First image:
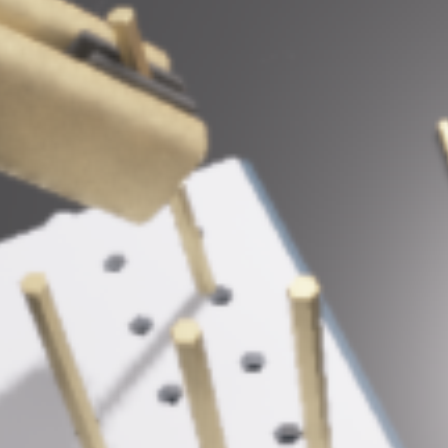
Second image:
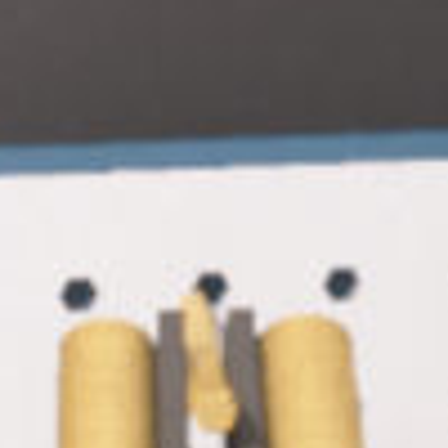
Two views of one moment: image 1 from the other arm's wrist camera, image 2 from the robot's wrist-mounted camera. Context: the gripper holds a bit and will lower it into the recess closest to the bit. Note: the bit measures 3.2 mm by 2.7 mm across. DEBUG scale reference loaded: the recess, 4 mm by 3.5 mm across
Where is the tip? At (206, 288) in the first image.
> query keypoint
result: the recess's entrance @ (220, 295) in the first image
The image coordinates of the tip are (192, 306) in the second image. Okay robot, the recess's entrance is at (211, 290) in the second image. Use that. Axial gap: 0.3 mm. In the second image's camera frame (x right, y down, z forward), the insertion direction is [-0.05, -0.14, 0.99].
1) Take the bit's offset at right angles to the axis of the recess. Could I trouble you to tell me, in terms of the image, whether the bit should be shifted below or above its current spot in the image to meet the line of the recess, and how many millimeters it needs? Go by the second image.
Above, 1.5 mm

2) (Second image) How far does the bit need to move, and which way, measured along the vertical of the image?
1.5 mm toward the top

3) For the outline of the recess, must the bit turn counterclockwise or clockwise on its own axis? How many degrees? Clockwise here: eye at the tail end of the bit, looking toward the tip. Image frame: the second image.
Unclear from this view: probably between 6° clockwise and 25° counterclockwise. I'd look again from closer, or from another side.

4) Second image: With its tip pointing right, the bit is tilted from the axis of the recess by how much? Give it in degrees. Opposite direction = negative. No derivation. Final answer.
4

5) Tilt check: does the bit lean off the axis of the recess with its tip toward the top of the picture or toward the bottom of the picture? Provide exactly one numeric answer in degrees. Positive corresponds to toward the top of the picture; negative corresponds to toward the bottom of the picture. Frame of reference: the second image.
4

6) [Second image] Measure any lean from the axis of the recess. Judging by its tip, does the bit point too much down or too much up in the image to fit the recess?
up
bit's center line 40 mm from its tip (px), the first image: (134, 61)
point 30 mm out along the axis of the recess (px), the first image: (192, 138)
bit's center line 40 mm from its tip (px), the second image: (210, 393)
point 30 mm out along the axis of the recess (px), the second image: (256, 321)
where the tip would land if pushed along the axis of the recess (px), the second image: (192, 306)
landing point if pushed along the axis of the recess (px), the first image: (206, 289)

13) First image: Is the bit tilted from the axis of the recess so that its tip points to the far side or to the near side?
near side

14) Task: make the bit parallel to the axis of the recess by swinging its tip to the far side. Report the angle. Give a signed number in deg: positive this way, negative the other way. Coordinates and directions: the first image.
3
